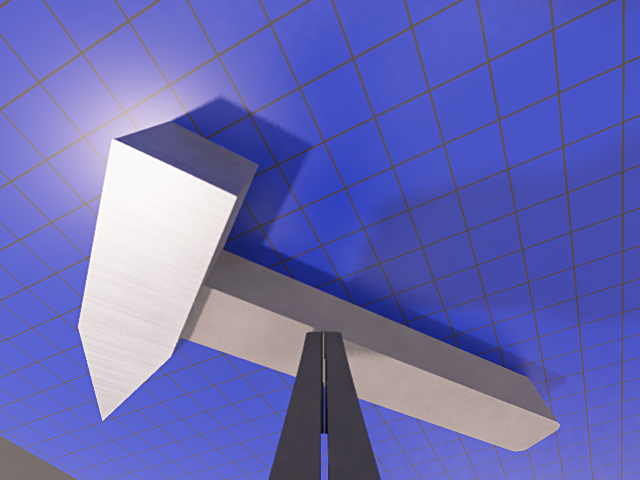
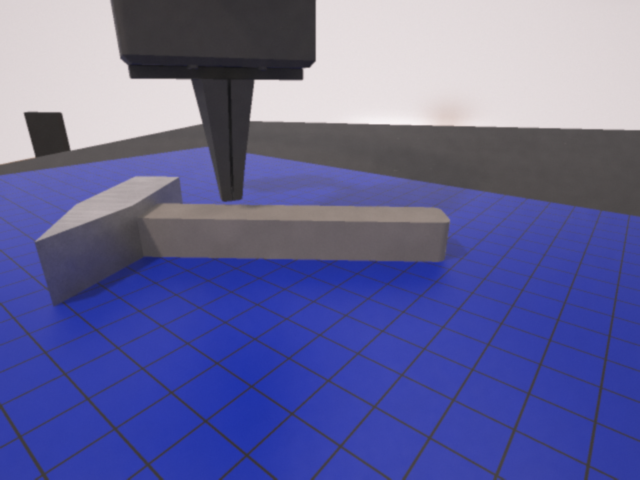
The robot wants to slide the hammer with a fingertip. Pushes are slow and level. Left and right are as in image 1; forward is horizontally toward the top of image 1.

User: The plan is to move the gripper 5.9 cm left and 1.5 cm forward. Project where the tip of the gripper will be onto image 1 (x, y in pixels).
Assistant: (142, 301)

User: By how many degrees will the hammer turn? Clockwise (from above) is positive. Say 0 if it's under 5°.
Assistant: 0

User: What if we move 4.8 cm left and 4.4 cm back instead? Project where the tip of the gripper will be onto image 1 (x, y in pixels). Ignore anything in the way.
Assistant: (209, 409)
